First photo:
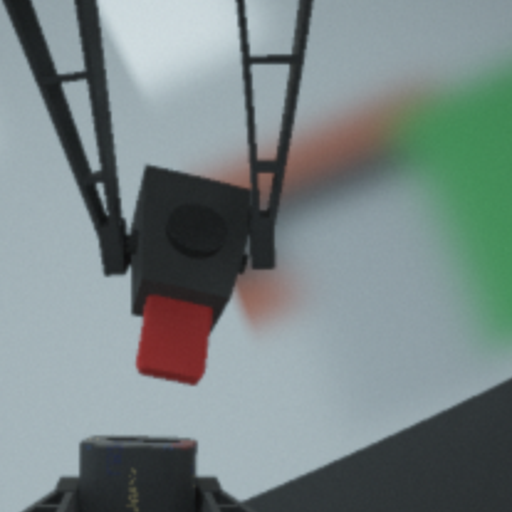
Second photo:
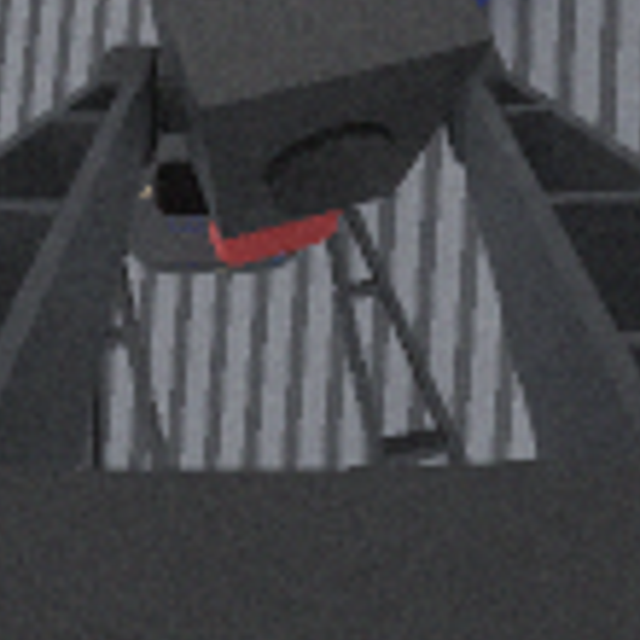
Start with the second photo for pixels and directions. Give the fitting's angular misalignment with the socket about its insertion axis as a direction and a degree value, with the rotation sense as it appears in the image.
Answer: anticlockwise 16 deg
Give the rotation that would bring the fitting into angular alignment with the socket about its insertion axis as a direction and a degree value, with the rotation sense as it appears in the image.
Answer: clockwise 16 deg
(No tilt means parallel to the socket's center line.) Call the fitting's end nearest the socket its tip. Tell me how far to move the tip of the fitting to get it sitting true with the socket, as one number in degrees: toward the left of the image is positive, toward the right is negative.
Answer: -2°
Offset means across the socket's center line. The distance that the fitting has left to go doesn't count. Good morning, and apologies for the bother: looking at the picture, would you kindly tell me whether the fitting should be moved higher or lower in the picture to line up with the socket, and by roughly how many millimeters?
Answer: Higher, by 9.9 mm
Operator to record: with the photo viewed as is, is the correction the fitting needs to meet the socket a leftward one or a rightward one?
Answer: Leftward
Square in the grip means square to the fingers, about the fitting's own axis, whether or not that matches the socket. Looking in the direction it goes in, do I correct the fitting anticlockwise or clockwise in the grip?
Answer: clockwise
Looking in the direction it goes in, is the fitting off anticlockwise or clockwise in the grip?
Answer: anticlockwise
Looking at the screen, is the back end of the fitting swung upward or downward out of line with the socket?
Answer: upward
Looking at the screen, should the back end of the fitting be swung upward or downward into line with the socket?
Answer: downward
